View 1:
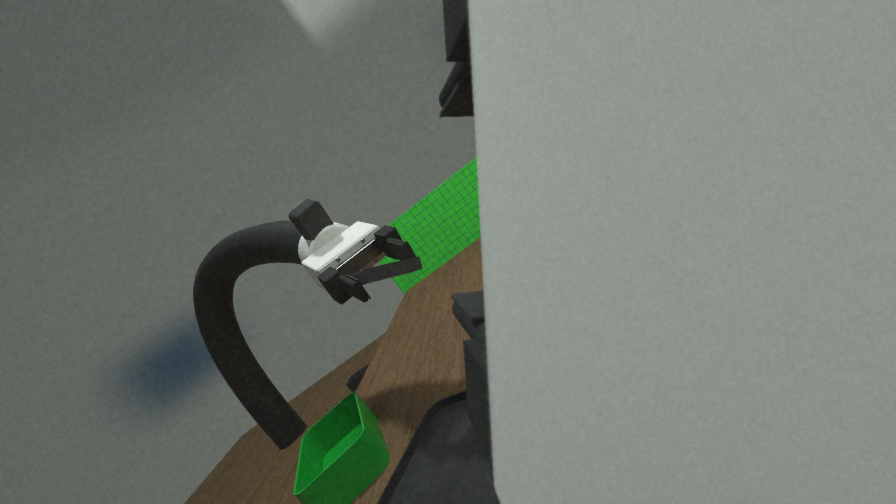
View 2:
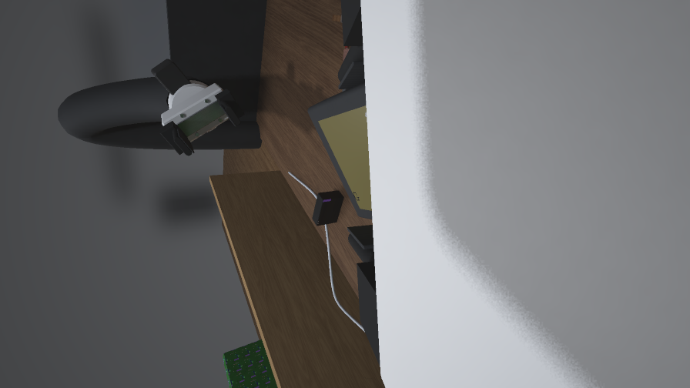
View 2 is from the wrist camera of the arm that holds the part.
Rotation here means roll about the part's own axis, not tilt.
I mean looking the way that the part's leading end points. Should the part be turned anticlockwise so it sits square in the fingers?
No
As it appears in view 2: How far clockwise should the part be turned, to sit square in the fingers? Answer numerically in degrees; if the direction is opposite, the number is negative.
+25
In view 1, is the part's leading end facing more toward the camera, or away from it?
Toward
